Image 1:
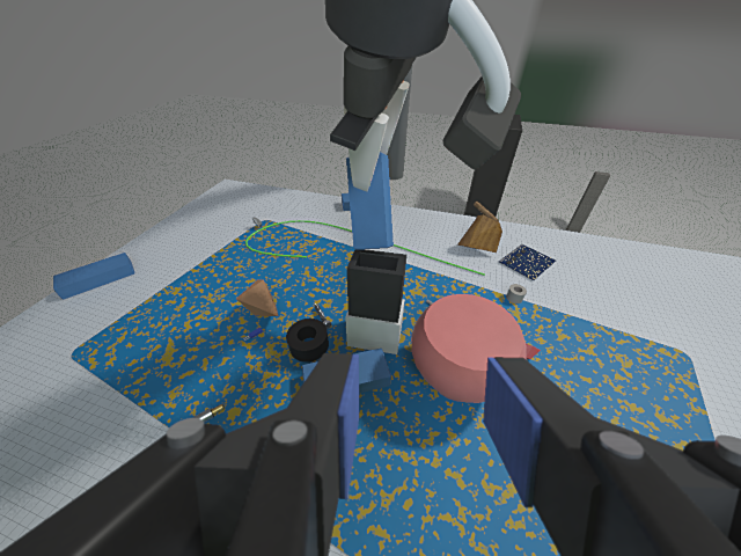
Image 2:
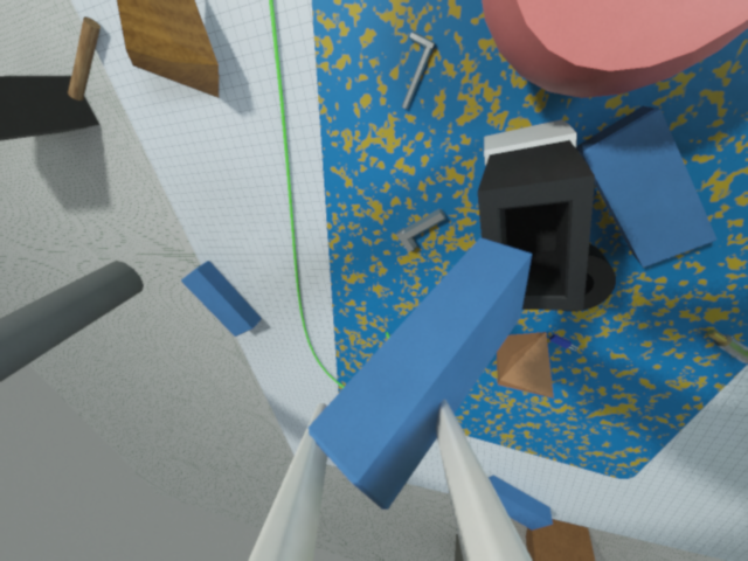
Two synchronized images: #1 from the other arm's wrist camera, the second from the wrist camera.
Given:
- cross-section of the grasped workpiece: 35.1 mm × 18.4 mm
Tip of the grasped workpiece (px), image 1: (373, 248)
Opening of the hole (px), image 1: (376, 261)
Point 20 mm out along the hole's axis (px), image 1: (377, 243)
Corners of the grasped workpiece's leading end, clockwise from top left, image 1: (355, 249), (361, 247), (392, 246), (386, 248)
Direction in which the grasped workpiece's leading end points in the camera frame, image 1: [0.08, 0.98, 0.18]
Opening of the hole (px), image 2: (533, 255)
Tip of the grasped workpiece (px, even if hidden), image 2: (502, 278)
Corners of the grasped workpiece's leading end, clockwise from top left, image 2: (484, 239), (529, 253), (518, 313), (482, 297)
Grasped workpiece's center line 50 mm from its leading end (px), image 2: (426, 375)
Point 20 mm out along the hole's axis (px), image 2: (535, 283)
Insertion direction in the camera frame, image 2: [0.36, -0.53, 0.77]
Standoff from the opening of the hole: 0.74 cm
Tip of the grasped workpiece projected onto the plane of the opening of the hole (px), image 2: (503, 268)
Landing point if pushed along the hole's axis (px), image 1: (373, 254)
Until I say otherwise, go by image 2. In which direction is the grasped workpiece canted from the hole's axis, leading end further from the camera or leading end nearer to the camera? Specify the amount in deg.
Nearer, 12.0 degrees
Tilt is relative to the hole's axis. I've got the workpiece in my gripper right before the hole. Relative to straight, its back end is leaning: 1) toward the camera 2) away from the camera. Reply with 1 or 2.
2
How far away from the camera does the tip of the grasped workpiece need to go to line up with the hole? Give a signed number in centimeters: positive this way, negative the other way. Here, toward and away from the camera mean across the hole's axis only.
-0.57
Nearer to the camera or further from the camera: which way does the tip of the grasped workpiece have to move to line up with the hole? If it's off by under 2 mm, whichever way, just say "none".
Nearer
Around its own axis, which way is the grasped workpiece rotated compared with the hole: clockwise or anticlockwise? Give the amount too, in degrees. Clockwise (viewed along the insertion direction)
Clockwise, 10.1 degrees
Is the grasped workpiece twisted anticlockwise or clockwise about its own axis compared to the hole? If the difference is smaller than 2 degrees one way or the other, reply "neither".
Clockwise
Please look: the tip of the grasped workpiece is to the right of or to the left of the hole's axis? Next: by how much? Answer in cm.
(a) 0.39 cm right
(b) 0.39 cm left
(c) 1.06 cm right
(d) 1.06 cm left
d
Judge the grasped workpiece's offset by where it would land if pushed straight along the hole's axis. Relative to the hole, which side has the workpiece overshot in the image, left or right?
Left
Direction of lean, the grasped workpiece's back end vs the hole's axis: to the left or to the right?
Left
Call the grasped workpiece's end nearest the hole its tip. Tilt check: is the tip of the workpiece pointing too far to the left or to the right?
right
